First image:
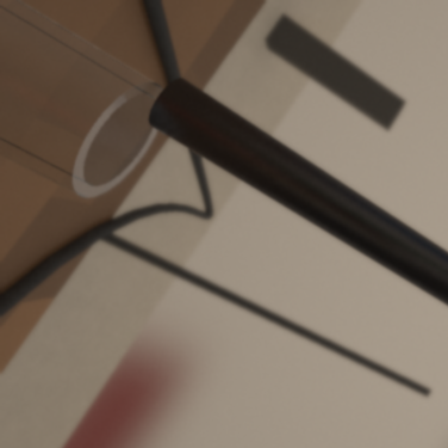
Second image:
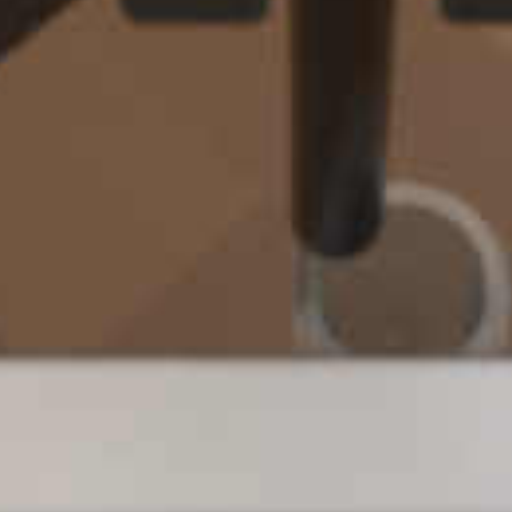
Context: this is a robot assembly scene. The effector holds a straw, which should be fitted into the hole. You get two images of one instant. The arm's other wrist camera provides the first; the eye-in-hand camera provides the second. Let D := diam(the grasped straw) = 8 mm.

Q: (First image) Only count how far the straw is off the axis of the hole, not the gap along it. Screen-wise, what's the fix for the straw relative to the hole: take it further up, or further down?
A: Take it further down on the screen.
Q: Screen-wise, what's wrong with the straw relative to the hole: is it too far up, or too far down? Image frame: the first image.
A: It's too far up on the screen.
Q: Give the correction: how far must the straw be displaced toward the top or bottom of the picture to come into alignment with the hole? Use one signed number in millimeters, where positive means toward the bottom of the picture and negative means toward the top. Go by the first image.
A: +7.5 mm
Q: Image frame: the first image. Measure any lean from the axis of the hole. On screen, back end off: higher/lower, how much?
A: Lower, 2°
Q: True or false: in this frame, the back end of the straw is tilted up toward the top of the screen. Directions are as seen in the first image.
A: False
